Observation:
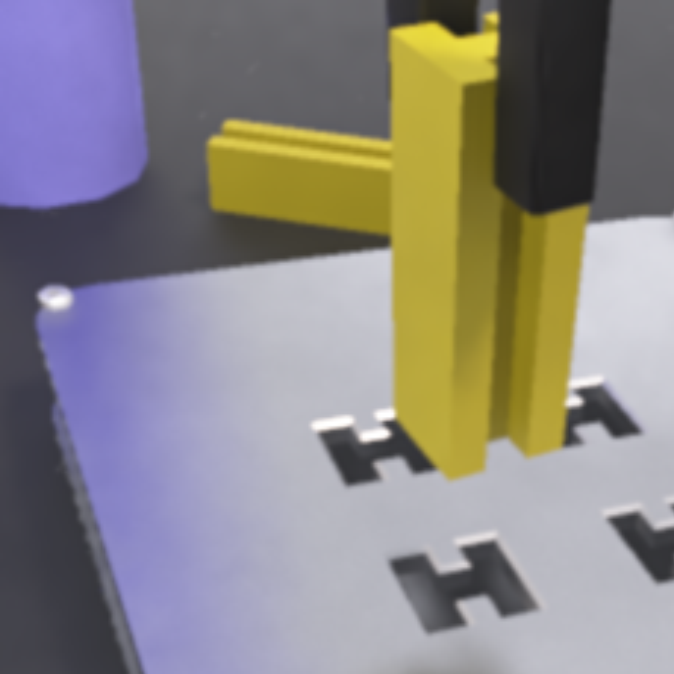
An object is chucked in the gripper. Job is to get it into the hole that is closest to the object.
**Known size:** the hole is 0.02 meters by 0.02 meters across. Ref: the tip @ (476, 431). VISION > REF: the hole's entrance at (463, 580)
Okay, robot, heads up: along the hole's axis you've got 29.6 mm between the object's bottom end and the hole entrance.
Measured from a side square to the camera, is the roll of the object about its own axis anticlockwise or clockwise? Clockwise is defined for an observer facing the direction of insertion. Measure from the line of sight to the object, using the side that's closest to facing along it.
Anticlockwise
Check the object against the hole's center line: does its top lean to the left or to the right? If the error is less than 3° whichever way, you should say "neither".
neither
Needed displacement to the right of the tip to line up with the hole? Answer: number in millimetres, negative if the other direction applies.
0.3
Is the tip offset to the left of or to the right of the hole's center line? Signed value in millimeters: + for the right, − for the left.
-0.3
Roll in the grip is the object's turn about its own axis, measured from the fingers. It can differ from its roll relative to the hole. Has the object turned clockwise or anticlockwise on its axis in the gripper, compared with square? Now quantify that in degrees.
0°
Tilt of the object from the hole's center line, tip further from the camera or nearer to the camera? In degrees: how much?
Further, 1°
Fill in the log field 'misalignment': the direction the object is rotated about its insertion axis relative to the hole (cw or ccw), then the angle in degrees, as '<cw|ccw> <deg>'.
ccw 6
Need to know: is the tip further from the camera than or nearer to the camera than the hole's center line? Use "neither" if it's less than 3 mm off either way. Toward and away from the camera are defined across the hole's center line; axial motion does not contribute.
neither
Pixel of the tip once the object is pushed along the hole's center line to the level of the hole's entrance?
(462, 579)
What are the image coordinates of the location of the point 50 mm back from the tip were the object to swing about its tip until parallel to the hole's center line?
(507, 91)
